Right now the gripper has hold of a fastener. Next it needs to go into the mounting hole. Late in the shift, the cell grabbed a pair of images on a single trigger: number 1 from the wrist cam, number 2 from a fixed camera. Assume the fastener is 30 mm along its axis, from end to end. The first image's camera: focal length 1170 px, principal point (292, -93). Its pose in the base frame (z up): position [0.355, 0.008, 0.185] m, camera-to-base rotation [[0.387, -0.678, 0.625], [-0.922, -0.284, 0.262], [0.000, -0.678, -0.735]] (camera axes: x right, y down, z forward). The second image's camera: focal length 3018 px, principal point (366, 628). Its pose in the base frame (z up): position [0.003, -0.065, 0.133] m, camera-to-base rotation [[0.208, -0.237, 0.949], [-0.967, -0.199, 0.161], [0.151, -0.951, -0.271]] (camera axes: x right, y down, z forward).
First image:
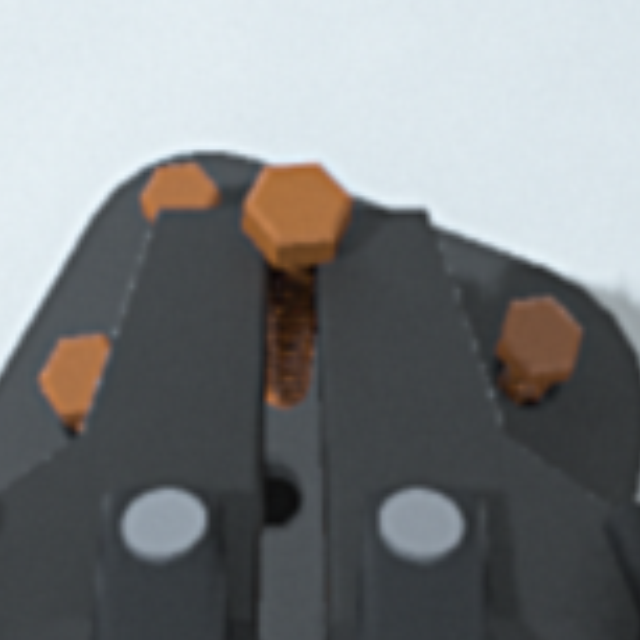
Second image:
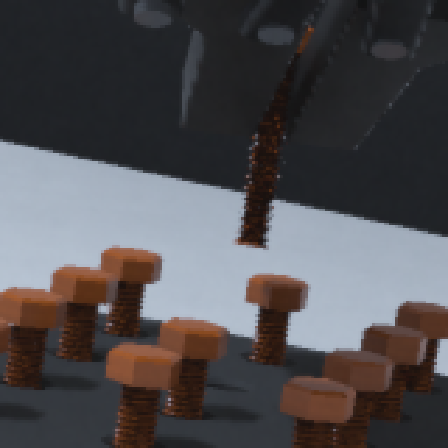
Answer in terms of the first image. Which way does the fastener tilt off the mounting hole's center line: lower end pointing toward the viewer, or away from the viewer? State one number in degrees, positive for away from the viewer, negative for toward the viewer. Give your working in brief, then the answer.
If it were straight, the fastener would be seen about 21° from end-on
It's seen about 28° from end-on
Its top leans 28 - 21 = 7° away from the viewer, so its lower end points toward the viewer
Answer: -7
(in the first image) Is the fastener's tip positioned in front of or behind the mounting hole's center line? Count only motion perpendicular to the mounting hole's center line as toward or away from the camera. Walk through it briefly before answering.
The first image: lower end at (285, 384), mounting hole at (273, 492)
The second image: lower end at (251, 246), mounting hole at (227, 384)
Let g be the gap along the axis, d the offset away from the first image's camera, and s the offset to the right in the first image
s ≈ 1.4 mm
In the first image it looks 9.3 mm out along the axis: 0.28 g + 0.96 d - 0.02 s = 9.3
In the second image it looks 18.8 mm out along the axis: 0.98 g + 0.2 d + 0.04 s = 18.8
Solving: g = 18.2 mm, d = 4.4 mm
Answer: Behind
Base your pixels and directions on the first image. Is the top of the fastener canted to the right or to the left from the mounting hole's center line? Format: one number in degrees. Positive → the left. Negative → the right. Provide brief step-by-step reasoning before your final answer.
Lower end at (285, 384)
20 mm back along its center line: (294, 266)
If it were straight, that would be at (284, 294)
The difference has a component of 11.1 px to the right
At about 11.71 px/mm, that's 11.1 / 11.71 = 0.9 mm
Its top leans asin(0.9 / 20) = 3° that way, so its lower end points to the left
Answer: -3
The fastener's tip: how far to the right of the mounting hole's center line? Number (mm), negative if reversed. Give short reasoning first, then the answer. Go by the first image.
Lower end at (285, 384), mounting hole at (273, 492)
Gap along the axis ≈ 18.2 mm
Pushed straight in, it lands at (285, 448)
Its miss has a component of 13.3 px to the right
Scale that way ≈ 9.32 px/mm
Offset = 13.3 / 9.32 = 1.4 mm
Answer: 1.4
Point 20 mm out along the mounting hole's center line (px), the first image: (271, 425)
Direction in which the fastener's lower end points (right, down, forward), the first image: [-0.04, 0.77, 0.64]
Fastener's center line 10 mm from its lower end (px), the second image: (263, 172)
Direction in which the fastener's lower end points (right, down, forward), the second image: [-0.17, 0.98, 0.14]
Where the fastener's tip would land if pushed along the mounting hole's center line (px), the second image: (232, 378)
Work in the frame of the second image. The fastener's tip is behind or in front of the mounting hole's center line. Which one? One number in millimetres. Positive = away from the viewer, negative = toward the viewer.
4.6
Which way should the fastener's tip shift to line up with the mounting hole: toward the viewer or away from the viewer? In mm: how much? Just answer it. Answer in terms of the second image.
4.6 mm toward
